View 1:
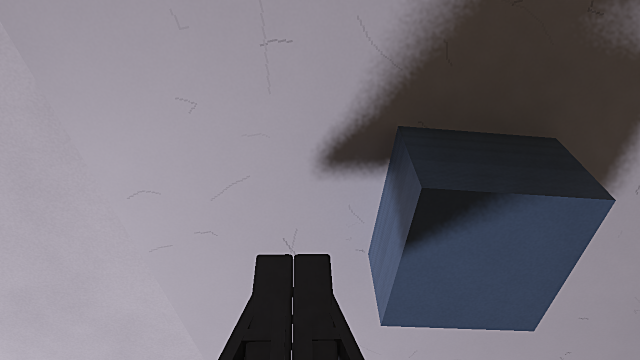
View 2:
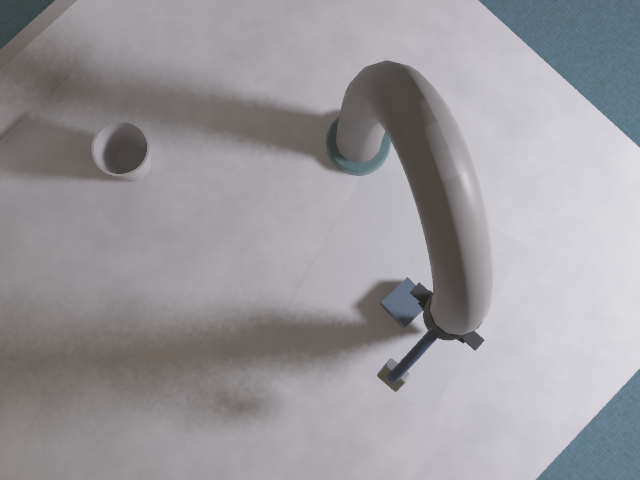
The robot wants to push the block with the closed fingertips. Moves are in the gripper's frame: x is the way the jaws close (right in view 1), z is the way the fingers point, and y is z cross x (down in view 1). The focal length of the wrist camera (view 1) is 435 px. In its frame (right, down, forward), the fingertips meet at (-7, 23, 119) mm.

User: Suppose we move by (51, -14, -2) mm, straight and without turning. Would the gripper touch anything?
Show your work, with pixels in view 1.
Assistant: Path of the gripper's tip: (293, 263) to (492, 230)
Height above the table: 22 mm to 24 mm
After 16 mm, a finger hits the block at (394, 280).
Answer: Yes

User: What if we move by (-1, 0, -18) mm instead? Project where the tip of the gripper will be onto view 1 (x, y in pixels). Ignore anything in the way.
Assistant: (290, 317)
